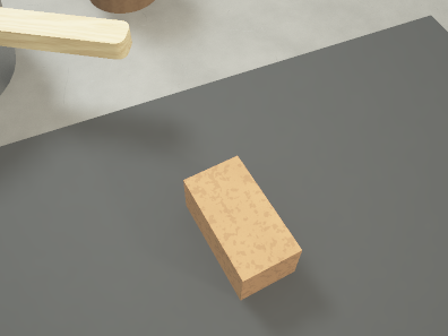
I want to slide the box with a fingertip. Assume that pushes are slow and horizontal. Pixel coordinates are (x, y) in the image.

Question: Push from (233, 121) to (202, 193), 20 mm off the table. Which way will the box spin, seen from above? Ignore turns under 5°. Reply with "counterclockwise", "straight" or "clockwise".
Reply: counterclockwise
